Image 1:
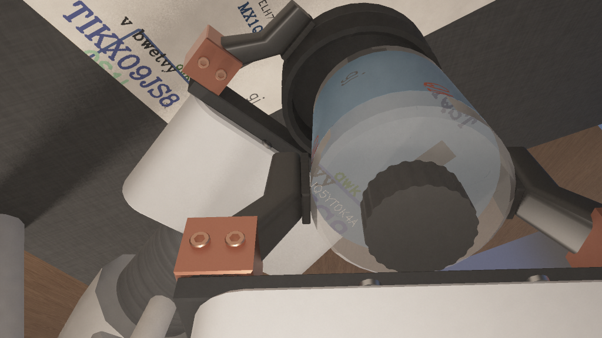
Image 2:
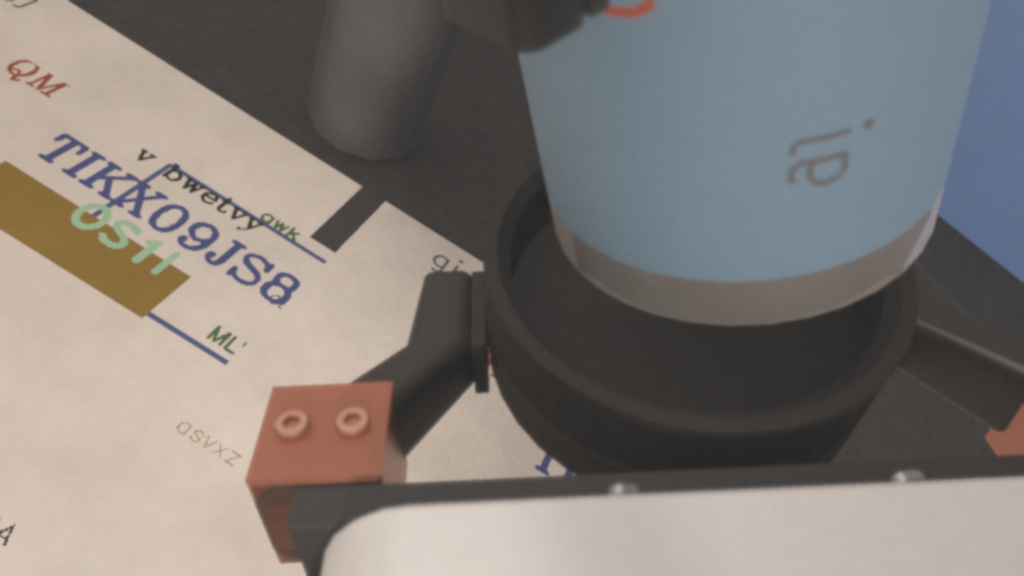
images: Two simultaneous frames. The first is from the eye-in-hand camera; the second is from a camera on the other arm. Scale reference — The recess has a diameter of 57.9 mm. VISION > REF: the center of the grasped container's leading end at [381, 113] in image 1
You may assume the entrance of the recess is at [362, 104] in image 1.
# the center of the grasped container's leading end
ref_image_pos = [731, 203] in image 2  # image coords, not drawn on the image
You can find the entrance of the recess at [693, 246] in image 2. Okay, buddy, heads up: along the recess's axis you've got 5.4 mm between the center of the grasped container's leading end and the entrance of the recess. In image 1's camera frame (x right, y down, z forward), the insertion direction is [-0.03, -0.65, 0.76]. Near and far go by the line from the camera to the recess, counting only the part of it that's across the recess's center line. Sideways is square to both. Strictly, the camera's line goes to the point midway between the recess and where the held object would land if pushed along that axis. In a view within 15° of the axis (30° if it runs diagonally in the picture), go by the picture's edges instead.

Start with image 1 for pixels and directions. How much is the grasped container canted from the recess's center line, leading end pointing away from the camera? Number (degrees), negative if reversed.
12.0

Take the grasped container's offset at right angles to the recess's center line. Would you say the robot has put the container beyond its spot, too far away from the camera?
Yes

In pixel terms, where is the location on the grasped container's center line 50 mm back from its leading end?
[402, 176]

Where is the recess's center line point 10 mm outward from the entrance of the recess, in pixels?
[366, 118]

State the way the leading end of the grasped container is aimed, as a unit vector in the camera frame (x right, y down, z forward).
[0.04, -0.49, 0.87]

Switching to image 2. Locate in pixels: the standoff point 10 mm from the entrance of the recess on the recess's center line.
[705, 198]

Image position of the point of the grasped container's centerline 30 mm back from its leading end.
[732, 16]

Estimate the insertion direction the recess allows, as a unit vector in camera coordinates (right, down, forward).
[0.01, 0.66, 0.75]

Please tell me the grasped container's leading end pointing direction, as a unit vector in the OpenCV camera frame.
[0.20, 0.71, 0.67]

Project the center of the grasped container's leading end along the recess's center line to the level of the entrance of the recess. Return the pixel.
[724, 228]

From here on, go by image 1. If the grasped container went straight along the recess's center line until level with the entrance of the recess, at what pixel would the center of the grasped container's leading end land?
[379, 106]

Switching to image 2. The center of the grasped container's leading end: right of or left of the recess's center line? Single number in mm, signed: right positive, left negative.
3.9
